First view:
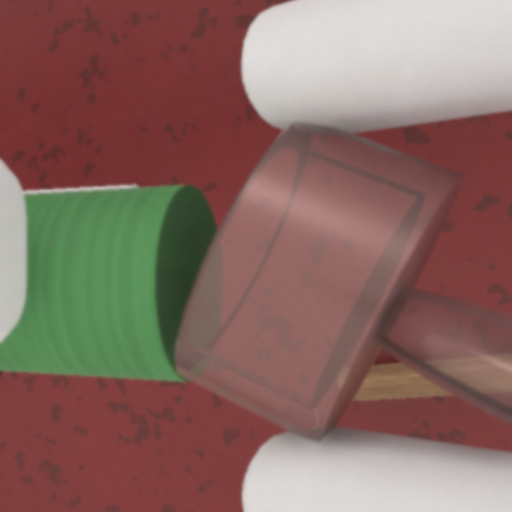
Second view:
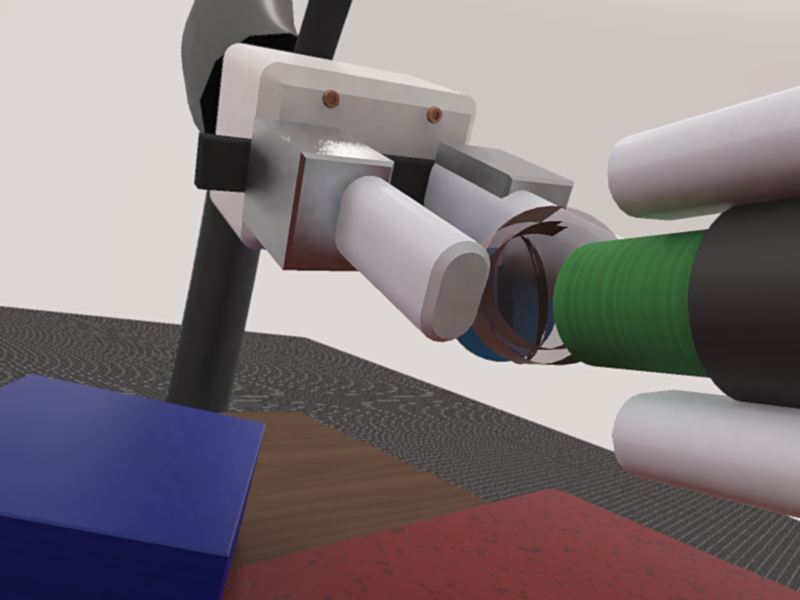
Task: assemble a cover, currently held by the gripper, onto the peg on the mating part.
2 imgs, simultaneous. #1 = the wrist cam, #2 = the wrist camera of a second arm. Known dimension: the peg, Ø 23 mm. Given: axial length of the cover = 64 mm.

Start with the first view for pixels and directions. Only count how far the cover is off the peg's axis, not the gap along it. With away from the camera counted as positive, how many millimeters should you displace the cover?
3.8 mm

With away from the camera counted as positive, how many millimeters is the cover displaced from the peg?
-3.8 mm

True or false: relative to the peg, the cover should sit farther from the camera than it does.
True

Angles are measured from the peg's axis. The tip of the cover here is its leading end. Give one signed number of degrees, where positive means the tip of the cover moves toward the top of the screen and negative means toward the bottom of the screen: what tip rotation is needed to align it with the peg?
-25

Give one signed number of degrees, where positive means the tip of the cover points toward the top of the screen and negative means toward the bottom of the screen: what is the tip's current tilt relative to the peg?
25

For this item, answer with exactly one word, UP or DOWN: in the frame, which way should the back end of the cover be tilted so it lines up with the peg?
UP

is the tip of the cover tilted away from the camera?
no

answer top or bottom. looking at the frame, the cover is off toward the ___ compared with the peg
top
